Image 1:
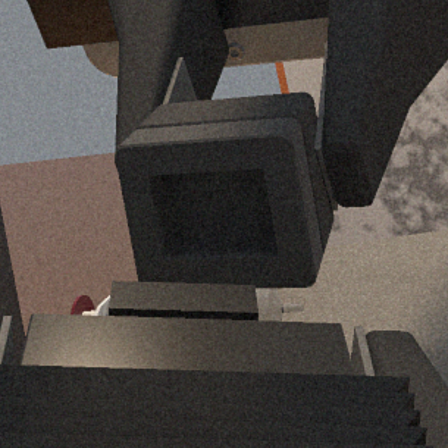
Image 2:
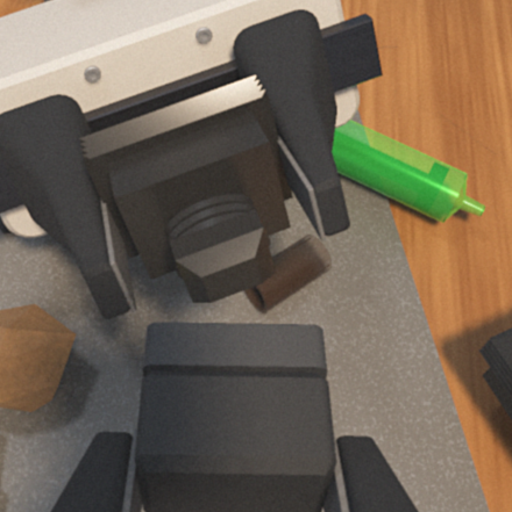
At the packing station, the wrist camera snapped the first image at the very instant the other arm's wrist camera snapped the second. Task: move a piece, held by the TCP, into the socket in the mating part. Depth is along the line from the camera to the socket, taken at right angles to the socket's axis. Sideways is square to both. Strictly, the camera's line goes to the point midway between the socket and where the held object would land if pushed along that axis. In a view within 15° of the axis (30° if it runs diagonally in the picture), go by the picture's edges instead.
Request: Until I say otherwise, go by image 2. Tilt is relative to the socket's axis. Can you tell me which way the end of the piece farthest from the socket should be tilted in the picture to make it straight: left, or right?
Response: Right
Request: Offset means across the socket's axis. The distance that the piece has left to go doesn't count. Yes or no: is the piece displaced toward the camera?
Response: No
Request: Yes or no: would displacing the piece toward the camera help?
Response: Yes
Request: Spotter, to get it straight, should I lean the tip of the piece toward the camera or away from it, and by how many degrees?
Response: Away from the camera, 8.5°
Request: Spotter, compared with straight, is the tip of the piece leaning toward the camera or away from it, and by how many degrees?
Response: Toward the camera, 8.5°
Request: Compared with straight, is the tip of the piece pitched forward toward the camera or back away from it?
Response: The tip is pitched forward toward the camera.
